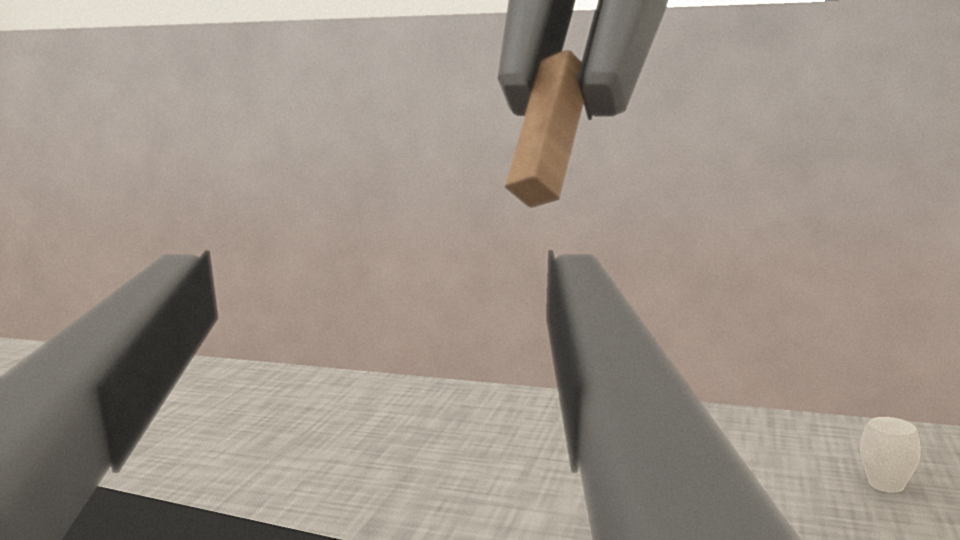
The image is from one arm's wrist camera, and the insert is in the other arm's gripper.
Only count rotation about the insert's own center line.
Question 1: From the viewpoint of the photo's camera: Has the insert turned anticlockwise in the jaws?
Yes
